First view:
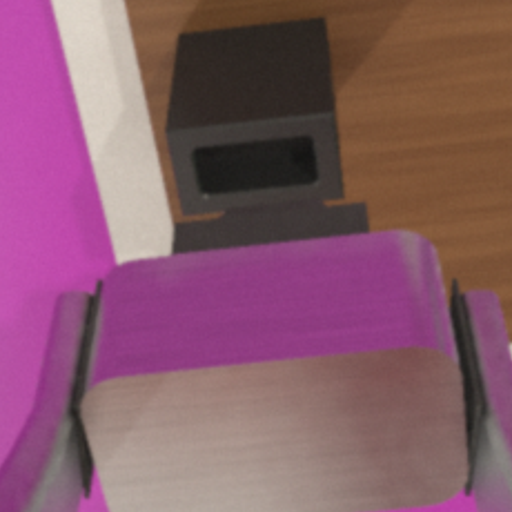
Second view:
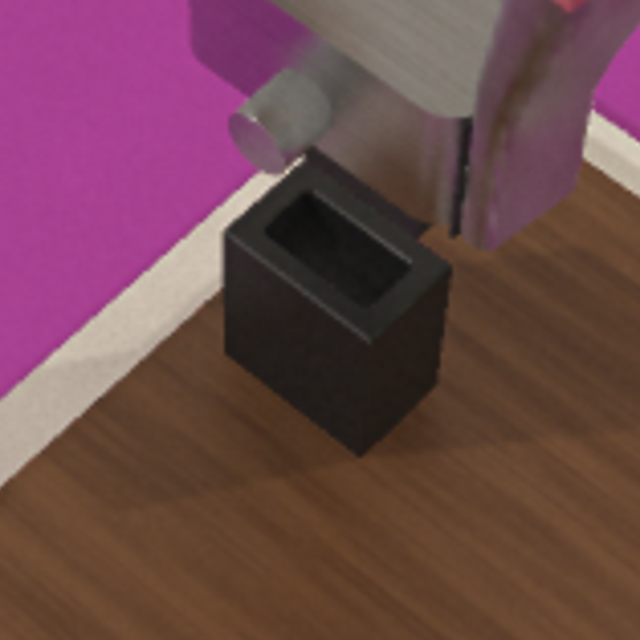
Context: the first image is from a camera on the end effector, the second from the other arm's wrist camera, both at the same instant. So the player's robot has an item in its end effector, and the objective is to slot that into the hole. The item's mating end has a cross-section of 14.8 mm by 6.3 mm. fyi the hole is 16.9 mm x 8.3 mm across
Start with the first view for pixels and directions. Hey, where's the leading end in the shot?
(275, 218)
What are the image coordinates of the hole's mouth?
(256, 167)
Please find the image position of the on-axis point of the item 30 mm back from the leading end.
(278, 393)
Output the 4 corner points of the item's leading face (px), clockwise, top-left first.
(228, 208), (317, 198), (321, 227), (234, 237)
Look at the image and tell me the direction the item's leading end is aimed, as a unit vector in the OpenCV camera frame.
[-0.02, -0.48, 0.87]
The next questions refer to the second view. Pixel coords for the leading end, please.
(368, 182)
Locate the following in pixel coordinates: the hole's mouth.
(336, 246)
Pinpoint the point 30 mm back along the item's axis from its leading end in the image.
(382, 7)
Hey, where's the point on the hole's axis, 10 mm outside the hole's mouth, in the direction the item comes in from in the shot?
(339, 196)
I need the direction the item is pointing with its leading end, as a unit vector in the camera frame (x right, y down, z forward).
[-0.02, 0.46, 0.89]
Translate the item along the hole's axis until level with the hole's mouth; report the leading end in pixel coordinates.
(363, 251)
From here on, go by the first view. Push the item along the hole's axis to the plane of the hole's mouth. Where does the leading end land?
(275, 155)
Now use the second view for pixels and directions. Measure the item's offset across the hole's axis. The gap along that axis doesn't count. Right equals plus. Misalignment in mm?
3.2 mm
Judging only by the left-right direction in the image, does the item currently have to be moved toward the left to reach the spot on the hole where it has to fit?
Yes
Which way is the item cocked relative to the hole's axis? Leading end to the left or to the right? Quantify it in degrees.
0 deg
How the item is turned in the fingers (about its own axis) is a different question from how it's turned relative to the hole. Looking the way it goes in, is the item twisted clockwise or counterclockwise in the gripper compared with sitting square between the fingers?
It's twisted counterclockwise in the gripper.
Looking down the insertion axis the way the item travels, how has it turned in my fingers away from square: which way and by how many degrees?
Counterclockwise, 8 degrees
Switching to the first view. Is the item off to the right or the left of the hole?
It's off to the right.
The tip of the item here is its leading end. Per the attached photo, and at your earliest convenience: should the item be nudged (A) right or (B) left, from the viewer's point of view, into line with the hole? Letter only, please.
B
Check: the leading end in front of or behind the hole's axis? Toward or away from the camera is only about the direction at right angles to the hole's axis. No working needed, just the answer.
in front
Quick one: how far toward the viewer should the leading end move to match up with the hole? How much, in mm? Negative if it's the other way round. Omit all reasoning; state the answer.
-2.0
